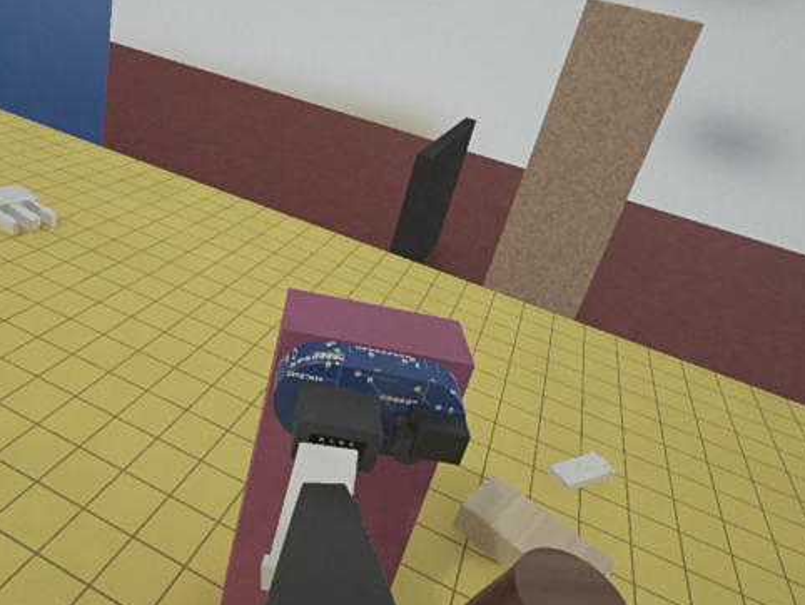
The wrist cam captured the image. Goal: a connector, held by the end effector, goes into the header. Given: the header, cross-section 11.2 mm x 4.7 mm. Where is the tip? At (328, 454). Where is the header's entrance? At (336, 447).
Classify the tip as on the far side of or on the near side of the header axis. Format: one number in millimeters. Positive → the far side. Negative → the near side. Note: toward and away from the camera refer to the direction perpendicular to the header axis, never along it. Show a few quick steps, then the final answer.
Tip at (328, 454), header at (336, 447)
Gap along the axis ≈ 2.3 mm
Pushed straight in, it lands at (328, 446)
Its miss has a component of 1.2 px to the near side
Scale that way ≈ 4.04 px/mm
Offset = 1.2 / 4.04 = 0.3 mm
Answer: -0.3
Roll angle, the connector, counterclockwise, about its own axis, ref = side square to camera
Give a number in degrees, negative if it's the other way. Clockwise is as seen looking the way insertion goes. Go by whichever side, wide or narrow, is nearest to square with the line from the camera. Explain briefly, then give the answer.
Across its tip, its midline runs from (299, 450) to (357, 459)
Square to the camera, that would run from (299, 448) to (356, 461)
So it's rolled about 6° counterclockwise
Answer: +6
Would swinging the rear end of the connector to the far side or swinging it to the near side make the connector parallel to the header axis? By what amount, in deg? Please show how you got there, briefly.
If it were straight, the connector would be seen about 43° from end-on
It's seen about 42° from end-on
Its rear end leans 43 - 42 = 1° to the near side, so its tip points to the far side
Answer: 1° to the far side
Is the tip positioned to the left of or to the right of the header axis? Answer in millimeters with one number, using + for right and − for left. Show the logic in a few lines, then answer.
Tip at (328, 454), header at (336, 447)
Gap along the axis ≈ 2.3 mm
Pushed straight in, it lands at (328, 446)
Its miss has a component of 8.2 px left
Scale that way ≈ 5.18 px/mm
Offset = 8.2 / 5.18 = 1.6 mm
Answer: -1.6
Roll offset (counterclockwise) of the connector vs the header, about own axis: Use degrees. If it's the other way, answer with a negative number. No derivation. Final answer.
+9
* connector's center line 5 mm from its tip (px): (324, 473)
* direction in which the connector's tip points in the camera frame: [0.15, -0.37, 0.92]
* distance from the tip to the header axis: 1.6 mm
